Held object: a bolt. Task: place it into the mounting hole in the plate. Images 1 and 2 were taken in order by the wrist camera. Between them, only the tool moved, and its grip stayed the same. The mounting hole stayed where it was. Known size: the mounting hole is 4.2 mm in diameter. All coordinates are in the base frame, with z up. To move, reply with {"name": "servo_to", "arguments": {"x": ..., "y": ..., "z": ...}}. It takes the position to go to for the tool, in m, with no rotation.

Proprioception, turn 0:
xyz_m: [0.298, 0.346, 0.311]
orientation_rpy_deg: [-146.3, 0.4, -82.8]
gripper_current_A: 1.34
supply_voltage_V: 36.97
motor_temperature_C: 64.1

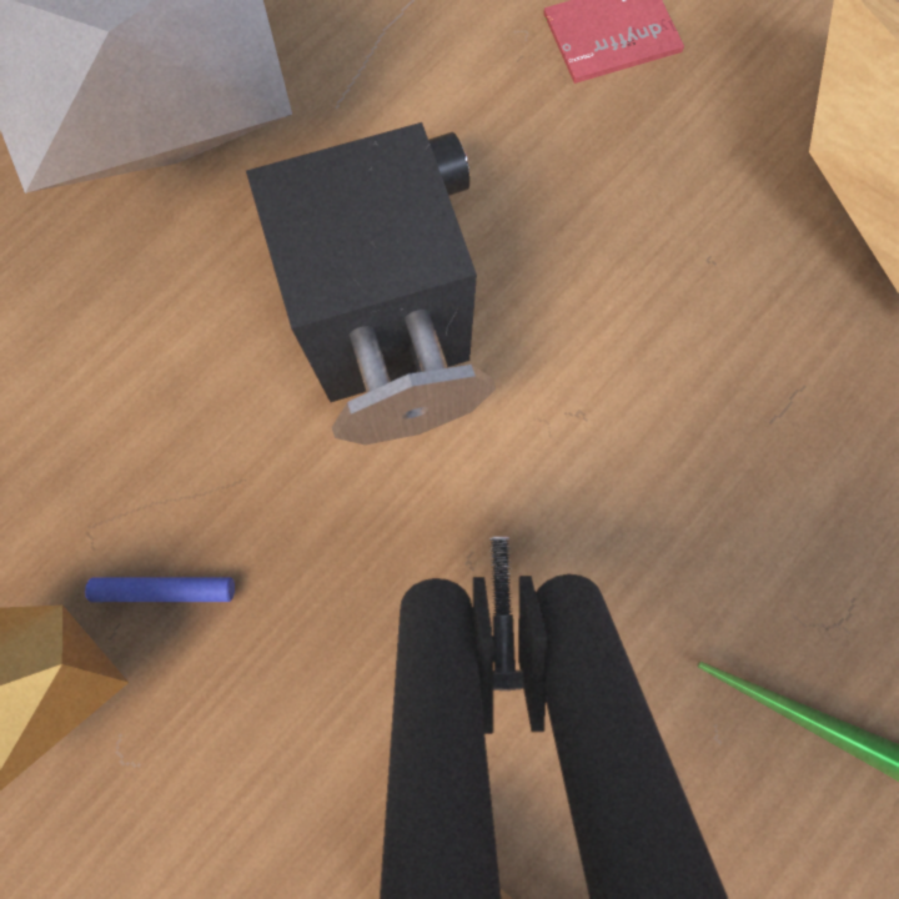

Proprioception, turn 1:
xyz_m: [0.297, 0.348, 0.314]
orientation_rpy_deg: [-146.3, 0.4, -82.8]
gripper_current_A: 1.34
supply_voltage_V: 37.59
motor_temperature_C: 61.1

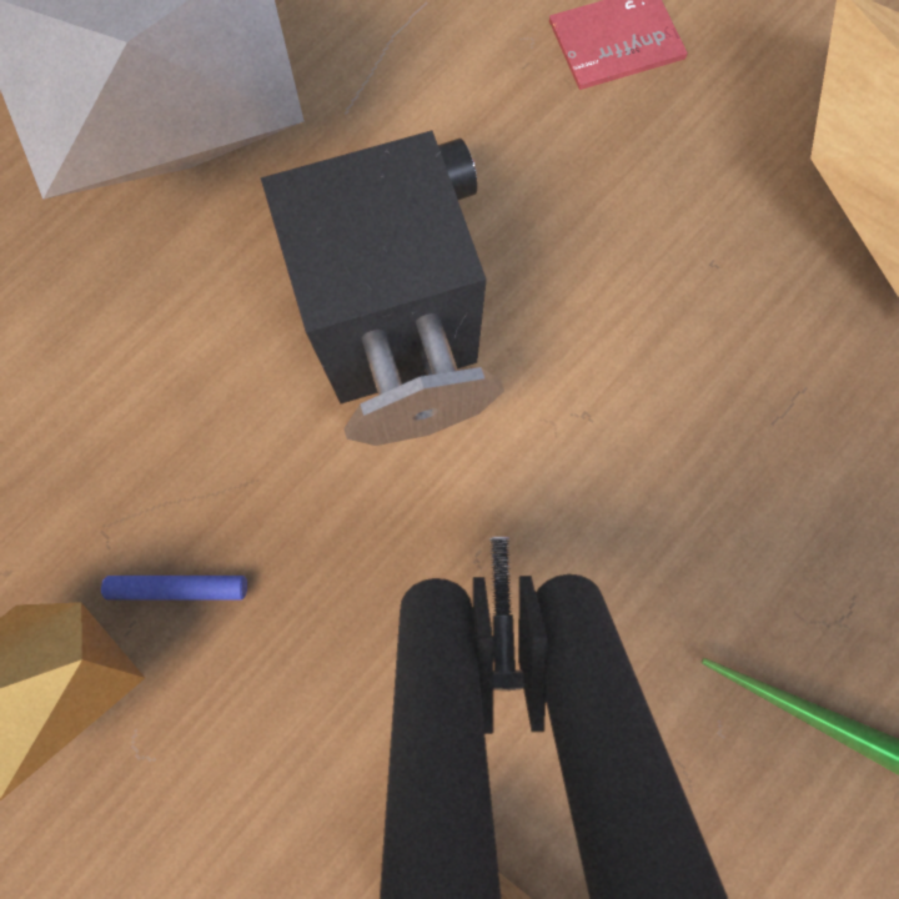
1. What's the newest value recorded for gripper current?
1.34 A

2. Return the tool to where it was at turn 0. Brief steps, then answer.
Now at [0.297, 0.348, 0.314]
Move by [0.001, -0.002, -0.003]
x: 0.297 + 0.001 = 0.298
y: 0.348 - 0.002 = 0.346
z: 0.314 - 0.003 = 0.311
Answer: {"name": "servo_to", "arguments": {"x": 0.298, "y": 0.346, "z": 0.311}}

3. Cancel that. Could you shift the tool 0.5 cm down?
{"name": "servo_to", "arguments": {"x": 0.297, "y": 0.348, "z": 0.309}}
